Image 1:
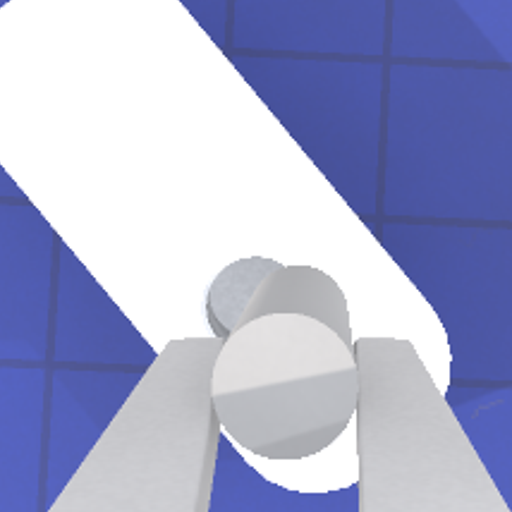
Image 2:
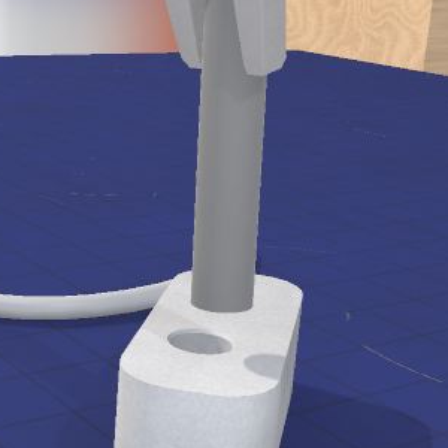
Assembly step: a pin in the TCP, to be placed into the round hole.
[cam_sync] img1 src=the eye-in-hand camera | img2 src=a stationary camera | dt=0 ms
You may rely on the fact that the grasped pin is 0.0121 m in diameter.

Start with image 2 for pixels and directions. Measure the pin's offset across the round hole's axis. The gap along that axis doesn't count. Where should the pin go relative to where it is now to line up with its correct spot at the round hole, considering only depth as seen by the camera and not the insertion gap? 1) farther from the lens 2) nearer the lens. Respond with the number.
1
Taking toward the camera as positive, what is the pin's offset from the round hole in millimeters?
3.8 mm
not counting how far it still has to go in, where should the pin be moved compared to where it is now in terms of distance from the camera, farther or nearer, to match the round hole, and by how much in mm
farther, 3.8 mm
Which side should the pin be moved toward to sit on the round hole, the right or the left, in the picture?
left
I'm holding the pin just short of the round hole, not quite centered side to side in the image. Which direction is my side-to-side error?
Rightward.
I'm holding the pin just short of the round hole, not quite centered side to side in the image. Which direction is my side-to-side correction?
Leftward.
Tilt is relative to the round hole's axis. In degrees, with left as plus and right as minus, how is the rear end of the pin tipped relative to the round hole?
+2°
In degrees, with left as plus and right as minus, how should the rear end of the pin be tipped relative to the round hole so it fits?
-2°
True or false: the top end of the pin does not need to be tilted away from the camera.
True
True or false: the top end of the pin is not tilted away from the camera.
False
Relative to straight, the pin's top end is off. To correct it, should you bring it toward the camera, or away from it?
toward
